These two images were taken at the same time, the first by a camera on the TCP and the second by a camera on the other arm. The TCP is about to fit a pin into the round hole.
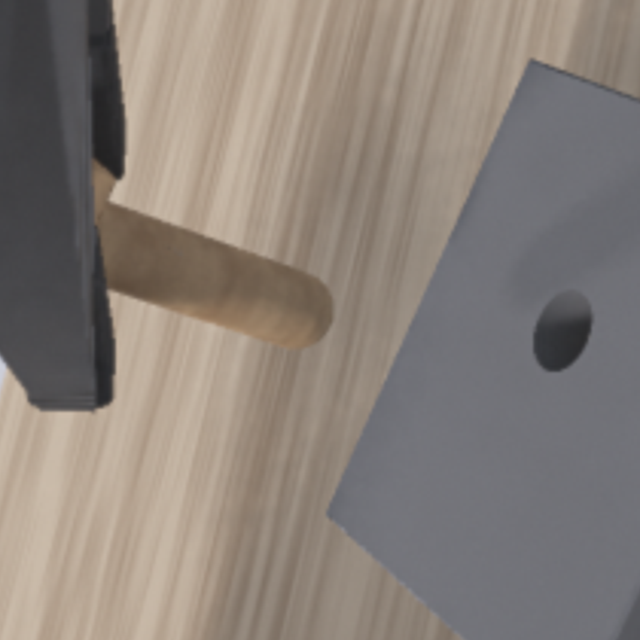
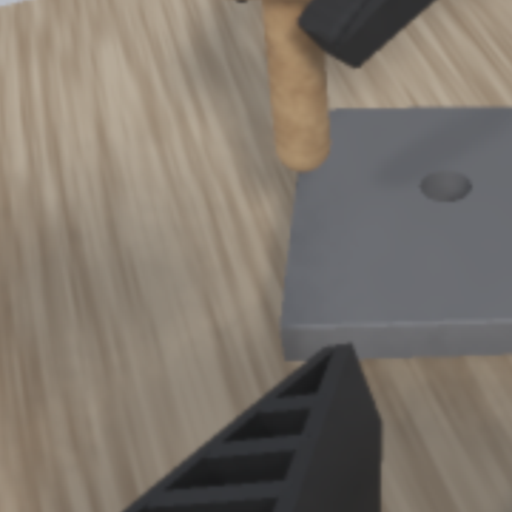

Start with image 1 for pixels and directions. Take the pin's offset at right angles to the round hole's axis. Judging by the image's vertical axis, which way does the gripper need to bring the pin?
Up

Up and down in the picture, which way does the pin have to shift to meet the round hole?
Up

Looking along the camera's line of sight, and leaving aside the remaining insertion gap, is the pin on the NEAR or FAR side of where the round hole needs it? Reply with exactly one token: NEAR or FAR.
FAR

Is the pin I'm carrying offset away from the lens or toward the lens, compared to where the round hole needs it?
It's offset away from the lens.

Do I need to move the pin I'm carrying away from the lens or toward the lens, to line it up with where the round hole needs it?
I need to move it toward the lens.
